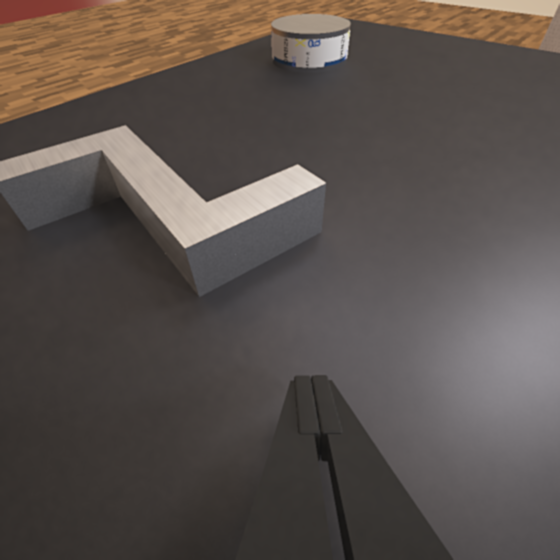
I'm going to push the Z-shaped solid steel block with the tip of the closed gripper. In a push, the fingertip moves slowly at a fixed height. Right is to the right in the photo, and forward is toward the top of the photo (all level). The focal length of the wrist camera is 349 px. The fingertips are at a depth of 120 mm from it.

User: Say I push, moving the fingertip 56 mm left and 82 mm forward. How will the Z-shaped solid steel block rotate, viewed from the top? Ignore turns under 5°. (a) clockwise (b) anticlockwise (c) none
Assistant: c

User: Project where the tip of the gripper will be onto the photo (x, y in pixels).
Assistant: [190, 234]

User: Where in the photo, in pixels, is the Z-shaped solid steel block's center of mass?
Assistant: [157, 199]

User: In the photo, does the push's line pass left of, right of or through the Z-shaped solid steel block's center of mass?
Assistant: Through it
